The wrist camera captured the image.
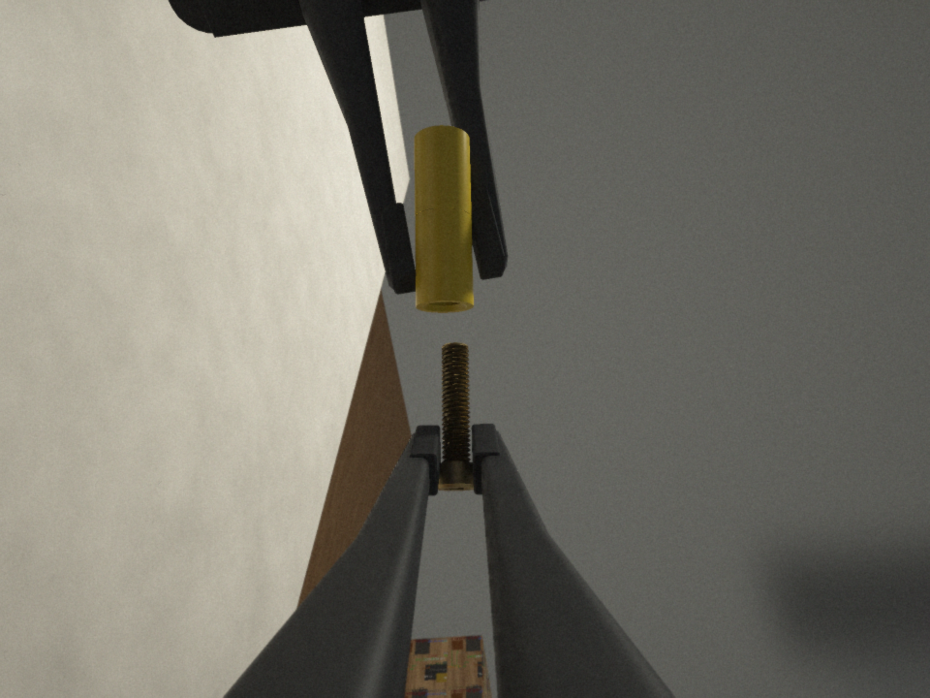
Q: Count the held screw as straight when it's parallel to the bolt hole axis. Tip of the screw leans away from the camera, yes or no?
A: Yes
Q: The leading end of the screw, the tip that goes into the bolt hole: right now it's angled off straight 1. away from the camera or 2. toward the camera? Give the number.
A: 1
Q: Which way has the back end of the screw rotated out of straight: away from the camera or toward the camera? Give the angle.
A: Toward the camera, 11°
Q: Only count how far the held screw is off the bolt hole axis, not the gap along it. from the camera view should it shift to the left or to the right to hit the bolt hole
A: to the left
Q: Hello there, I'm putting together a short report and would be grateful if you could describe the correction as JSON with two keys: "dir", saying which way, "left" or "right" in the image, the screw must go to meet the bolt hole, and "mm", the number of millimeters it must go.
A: {"dir": "left", "mm": 2.6}
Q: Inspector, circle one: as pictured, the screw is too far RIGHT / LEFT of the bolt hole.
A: Right
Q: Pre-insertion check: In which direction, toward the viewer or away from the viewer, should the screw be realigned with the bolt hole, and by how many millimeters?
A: Toward the viewer, 14.1 mm
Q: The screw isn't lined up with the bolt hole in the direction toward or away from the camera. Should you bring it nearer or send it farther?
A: Nearer
